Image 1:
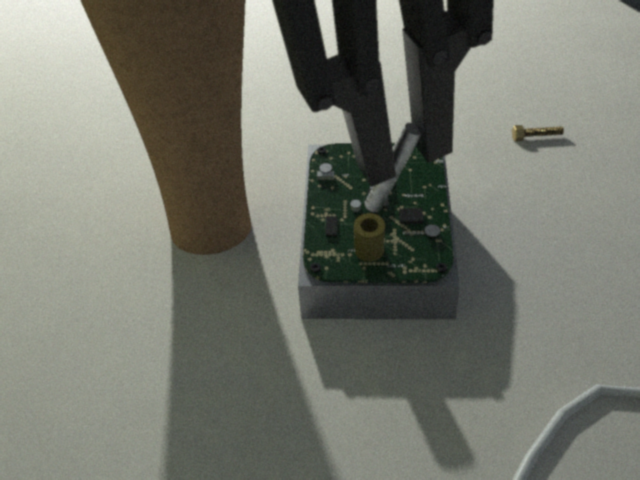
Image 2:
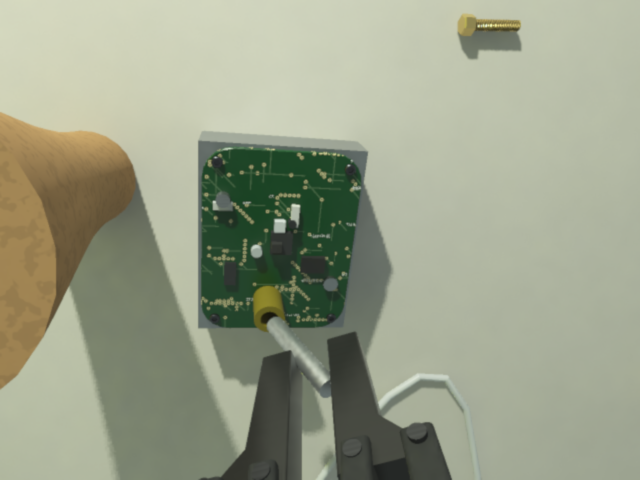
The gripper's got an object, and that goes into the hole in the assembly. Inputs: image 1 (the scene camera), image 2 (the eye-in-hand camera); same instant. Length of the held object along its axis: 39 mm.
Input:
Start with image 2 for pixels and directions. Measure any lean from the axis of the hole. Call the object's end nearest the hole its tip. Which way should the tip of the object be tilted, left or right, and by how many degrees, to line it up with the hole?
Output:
Right, 21 degrees
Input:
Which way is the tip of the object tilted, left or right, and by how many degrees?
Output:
Left, 21 degrees
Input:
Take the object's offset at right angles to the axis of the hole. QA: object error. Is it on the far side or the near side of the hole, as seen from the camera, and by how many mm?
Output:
Near side, 2.8 mm
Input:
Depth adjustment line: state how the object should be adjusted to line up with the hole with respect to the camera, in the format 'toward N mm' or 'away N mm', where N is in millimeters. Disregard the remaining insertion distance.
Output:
away 2.8 mm
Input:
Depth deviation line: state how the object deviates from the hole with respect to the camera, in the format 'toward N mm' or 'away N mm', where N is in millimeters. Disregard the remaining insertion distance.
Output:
toward 2.8 mm
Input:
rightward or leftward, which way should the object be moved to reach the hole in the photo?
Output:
leftward
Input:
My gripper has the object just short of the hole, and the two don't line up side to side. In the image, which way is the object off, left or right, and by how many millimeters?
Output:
Right, 1.8 mm
